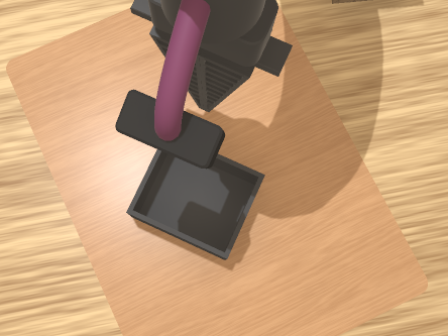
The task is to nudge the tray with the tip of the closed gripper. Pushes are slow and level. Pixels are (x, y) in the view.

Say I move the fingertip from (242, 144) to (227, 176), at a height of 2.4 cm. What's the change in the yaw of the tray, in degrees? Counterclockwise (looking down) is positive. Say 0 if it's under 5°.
-7
